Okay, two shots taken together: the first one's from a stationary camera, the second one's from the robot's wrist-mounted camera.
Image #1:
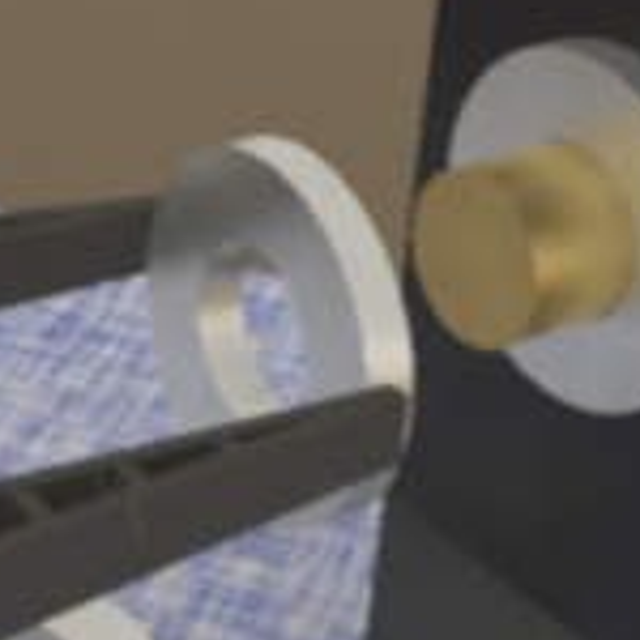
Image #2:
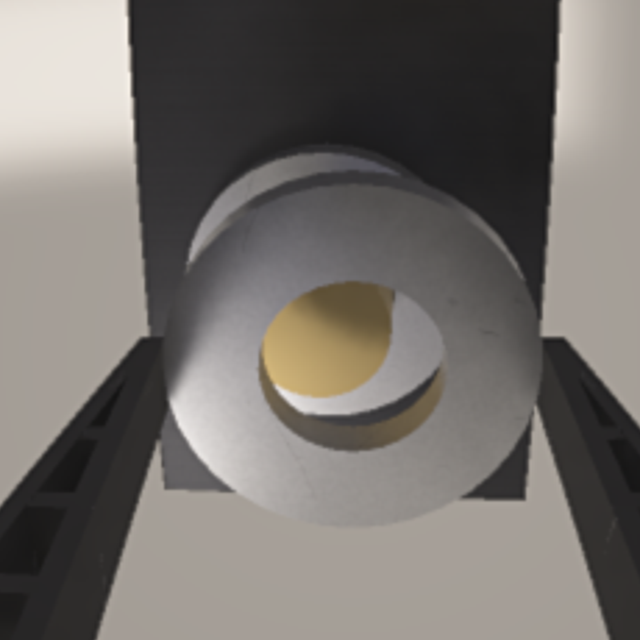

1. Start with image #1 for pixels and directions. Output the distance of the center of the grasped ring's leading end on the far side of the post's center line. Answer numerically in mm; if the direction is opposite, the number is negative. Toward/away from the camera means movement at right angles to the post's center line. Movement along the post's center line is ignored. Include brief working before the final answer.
Image #1: leading end at [296, 326], post at [473, 258]
Image #2: leading end at [352, 347], post at [316, 330]
Let g be the gap along the axis, d the offset away from image #1's camera, and s the offset downward in image #1
s ≈ 2.0 mm
In image #1 it looks 24.7 mm out along the axis: 0.78 g + 0.63 d = 24.7
In image #2 it looks 1.1 mm out along the axis: 0.41 g - 0.69 d - 0.6 s = 1.1
Solving: g = 23.2 mm, d = 10.5 mm
Answer: 10.5

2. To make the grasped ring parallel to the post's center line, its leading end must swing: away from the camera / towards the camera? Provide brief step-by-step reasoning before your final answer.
Leading end at [296, 326]
10 mm back along its center line: [233, 342]
If it were straight, that would be at [235, 344]
The difference has a component of 1.9 px away from the camera
At about 4.32 px/mm, that's 1.9 / 4.32 = 0.4 mm
Its back end leans asin(0.4 / 10) = 2° that way, so its leading end points towards the camera
Answer: away

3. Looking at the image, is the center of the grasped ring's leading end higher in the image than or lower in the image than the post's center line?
lower
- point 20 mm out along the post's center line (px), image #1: [356, 292]
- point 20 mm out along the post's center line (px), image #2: [304, 386]
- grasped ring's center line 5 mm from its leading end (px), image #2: [352, 363]
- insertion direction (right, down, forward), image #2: [0.06, -0.42, 0.91]
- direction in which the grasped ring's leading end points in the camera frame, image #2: [0.00, -0.42, 0.91]
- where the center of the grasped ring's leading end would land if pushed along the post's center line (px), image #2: [361, 286]
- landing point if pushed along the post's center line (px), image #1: [430, 287]
